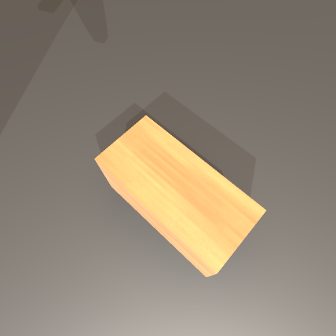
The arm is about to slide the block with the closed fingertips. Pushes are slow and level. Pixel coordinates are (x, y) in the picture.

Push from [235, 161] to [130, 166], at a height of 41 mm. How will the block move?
It slides, and turns counterclockwise by about 35° (seen from above).
